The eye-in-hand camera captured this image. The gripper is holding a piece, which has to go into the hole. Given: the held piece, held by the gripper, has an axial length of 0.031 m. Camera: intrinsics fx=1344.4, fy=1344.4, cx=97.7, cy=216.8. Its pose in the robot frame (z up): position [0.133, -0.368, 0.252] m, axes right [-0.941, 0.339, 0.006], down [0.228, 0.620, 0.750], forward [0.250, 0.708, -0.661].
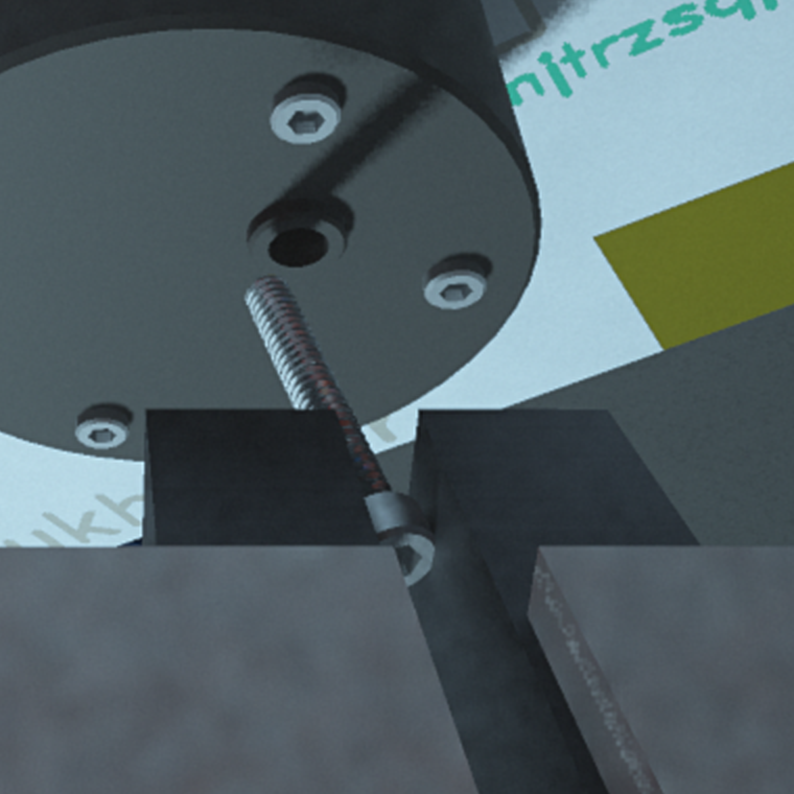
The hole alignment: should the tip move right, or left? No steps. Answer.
right
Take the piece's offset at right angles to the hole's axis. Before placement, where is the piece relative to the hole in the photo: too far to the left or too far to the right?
It's too far to the left.
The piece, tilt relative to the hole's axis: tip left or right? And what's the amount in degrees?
left, 12 degrees
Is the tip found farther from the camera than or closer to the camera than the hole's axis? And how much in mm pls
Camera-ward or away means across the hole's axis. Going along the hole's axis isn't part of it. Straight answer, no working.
farther, 0.2 mm
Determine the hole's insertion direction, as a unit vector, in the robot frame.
[0.00, 0.00, -1.00]
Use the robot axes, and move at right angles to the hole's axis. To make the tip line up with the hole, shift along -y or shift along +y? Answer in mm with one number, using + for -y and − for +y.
-0.3
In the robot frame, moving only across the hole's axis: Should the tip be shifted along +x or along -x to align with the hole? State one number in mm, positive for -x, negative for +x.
3.2
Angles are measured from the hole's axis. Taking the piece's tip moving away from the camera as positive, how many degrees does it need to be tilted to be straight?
-14°
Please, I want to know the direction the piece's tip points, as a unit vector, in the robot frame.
[0.25, 0.19, -0.95]
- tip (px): [266, 292]
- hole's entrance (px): [298, 248]
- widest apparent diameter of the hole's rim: 62 px
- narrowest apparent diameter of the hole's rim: 39 px
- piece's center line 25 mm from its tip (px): [366, 500]
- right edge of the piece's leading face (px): [288, 286]
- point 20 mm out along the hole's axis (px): [325, 446]
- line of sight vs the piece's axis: 40 degrees
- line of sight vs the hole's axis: 51 degrees
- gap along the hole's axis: 4.3 mm
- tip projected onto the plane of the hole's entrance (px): [262, 253]
